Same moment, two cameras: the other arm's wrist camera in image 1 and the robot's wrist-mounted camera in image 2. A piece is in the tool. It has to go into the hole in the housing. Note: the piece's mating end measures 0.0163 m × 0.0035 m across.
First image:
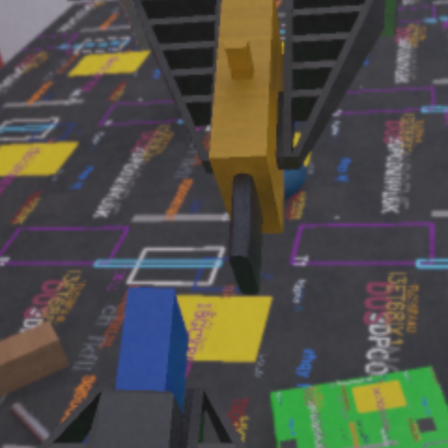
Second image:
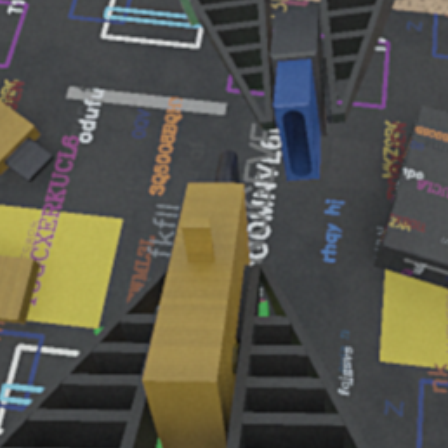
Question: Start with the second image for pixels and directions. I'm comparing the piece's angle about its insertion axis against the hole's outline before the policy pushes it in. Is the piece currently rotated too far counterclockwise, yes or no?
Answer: No.
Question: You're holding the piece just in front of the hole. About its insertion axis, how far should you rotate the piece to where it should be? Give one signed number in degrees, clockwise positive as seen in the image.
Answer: -6°
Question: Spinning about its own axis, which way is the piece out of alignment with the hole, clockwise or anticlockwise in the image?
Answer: It's out clockwise.
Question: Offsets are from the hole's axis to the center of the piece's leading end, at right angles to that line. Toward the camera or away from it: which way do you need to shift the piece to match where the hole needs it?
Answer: Toward
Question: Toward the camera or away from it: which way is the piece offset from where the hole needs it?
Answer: Away
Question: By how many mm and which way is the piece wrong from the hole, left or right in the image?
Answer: 12.4 mm left
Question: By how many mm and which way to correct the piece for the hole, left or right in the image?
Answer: 12.4 mm right
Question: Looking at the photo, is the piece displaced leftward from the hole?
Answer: Yes
